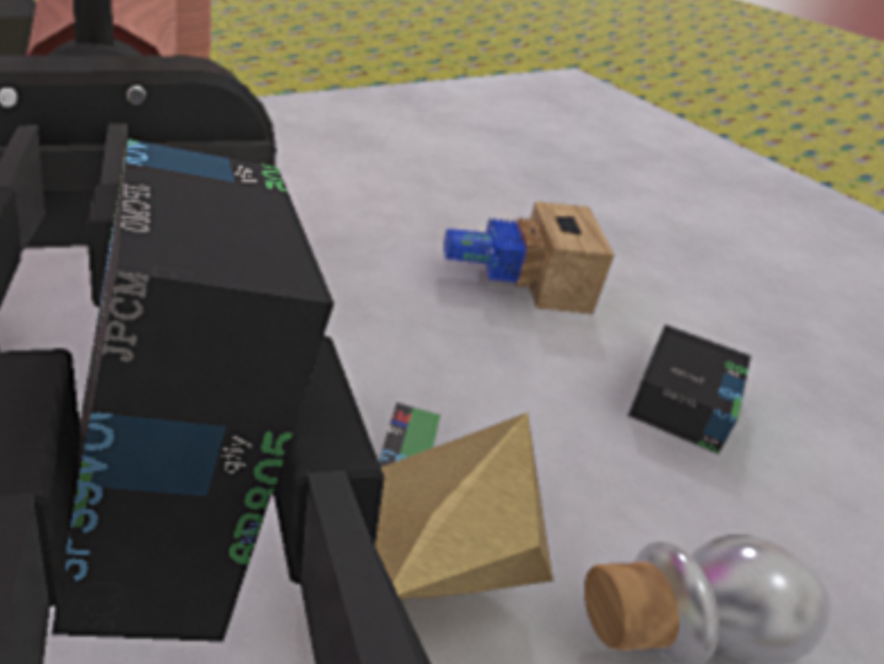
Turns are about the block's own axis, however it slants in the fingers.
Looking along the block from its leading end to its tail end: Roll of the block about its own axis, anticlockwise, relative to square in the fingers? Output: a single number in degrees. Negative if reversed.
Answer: 12

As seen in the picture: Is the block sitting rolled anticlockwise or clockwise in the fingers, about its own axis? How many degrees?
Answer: 12° clockwise
